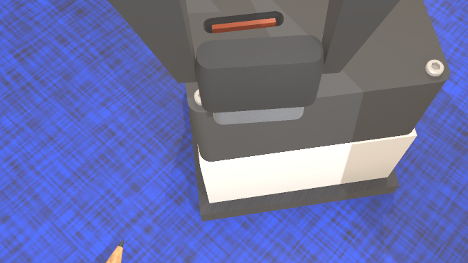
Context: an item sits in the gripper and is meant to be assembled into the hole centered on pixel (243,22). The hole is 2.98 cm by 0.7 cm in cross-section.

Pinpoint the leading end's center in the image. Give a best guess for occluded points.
(258, 113)
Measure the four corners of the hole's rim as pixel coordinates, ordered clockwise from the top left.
(202, 18), (282, 10), (285, 25), (204, 34)
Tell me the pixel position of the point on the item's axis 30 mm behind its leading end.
(260, 60)
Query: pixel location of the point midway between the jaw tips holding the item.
(259, 71)
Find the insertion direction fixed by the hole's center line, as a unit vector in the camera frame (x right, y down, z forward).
[-0.03, 0.42, 0.91]
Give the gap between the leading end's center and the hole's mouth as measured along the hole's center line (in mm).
2.2 mm
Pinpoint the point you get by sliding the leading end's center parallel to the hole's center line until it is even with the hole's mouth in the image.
(258, 116)
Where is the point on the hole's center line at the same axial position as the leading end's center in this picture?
(243, 18)
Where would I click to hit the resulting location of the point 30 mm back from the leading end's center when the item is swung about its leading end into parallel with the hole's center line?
(260, 60)
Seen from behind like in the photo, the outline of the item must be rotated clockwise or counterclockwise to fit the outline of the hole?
counterclockwise
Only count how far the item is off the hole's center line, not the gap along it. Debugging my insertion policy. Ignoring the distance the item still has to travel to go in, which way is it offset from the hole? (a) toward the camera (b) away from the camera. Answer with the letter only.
a
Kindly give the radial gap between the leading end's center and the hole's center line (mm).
39.6 mm
